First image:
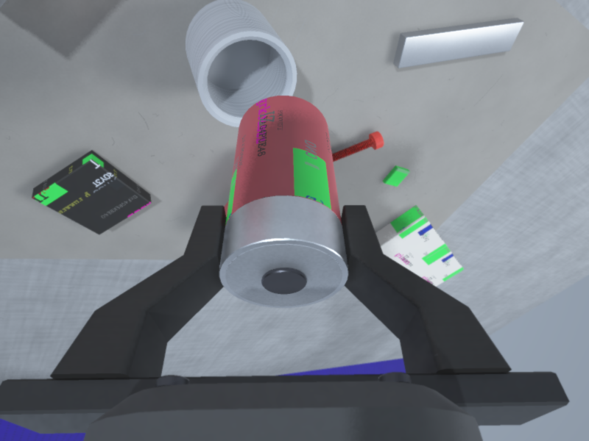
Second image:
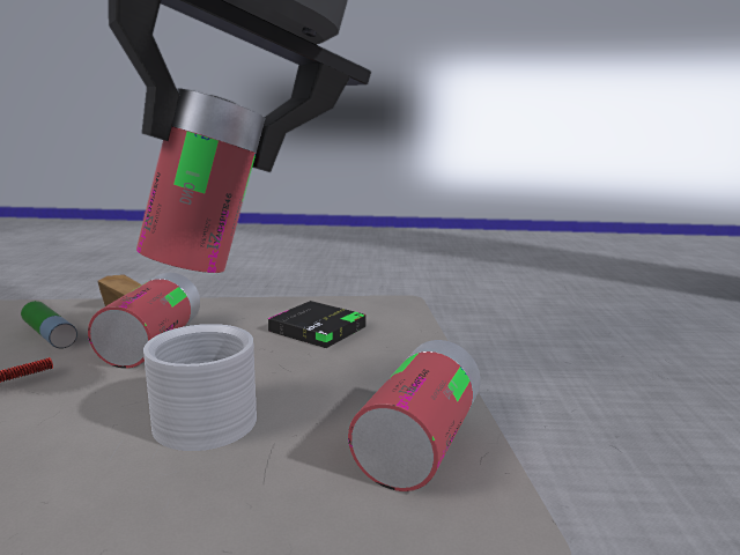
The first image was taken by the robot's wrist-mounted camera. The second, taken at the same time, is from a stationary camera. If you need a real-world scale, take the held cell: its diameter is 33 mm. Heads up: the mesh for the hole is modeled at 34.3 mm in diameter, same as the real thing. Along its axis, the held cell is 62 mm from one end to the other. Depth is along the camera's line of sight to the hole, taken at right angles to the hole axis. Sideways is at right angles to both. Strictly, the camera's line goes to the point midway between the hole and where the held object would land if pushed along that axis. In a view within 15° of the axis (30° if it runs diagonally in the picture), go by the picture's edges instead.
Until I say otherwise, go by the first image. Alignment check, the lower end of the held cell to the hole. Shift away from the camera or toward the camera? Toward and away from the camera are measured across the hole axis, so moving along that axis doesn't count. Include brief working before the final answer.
The first image: tip at (283, 135), hole at (249, 84)
The second image: tip at (181, 260), hole at (199, 343)
Let g be the gap along the axis, d the offset away from the first image's camera, and s the offset to the right in the first image
s ≈ 2.5 mm
In the first image it looks 21.1 mm out along the axis: 0.51 g + 0.86 d - 0.01 s = 21.1
In the second image it looks 32.2 mm out along the axis: 0.92 g + 0.31 d - 0.22 s = 32.2
Solving: g = 34.1 mm, d = 4.3 mm
Answer: Toward
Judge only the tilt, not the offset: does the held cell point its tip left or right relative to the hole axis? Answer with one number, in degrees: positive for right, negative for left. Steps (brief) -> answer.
Tip at (283, 135)
50 mm back along its center line: (284, 244)
If it were straight, that would be at (338, 238)
The difference has a component of 50.6 px left
At about 3.58 px/mm, that's 50.6 / 3.58 = 14.1 mm
Its rear end leans asin(14.1 / 50) = 16° that way, so its tip points right
Answer: 16
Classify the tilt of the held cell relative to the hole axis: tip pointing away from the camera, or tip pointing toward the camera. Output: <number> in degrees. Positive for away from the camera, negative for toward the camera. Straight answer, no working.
7
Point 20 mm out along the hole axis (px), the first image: (262, 109)
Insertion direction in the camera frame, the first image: [-0.33, -0.72, 0.61]
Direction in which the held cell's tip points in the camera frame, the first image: [-0.02, -0.76, 0.65]
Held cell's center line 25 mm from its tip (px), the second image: (197, 197)
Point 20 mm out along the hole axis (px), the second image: (196, 295)
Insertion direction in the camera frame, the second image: [-0.02, 0.96, 0.28]
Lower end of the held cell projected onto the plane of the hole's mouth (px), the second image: (187, 342)
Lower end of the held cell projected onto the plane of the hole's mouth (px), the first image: (258, 89)
